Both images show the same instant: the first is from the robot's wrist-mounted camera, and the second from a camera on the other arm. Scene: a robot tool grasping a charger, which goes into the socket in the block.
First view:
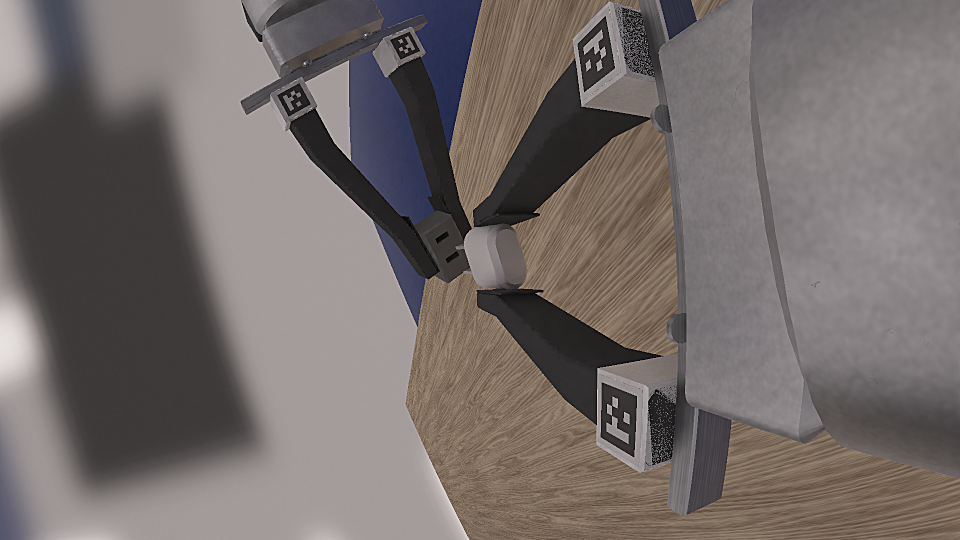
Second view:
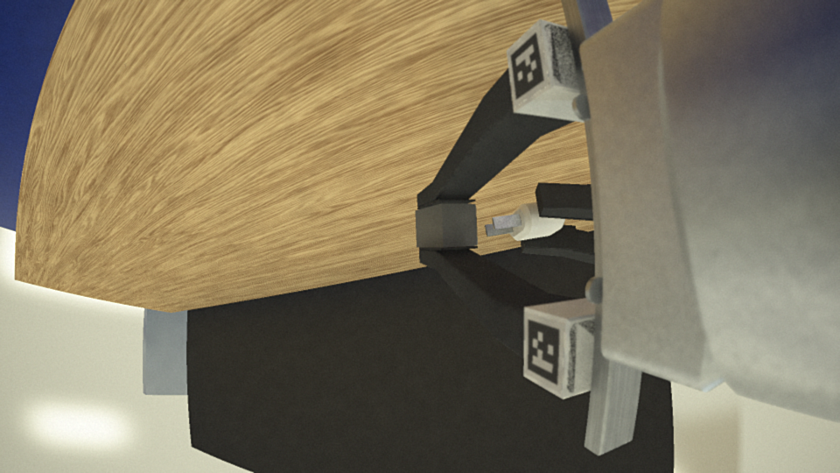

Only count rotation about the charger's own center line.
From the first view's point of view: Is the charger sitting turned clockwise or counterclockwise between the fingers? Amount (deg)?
Counterclockwise, 18.5°

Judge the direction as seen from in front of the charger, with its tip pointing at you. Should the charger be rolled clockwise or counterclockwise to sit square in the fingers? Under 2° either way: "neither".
Counterclockwise

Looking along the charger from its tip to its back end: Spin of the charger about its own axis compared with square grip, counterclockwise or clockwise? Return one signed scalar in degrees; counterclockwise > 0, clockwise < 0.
-18.5

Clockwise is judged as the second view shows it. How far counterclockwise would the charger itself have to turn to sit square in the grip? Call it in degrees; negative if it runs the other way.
18.5
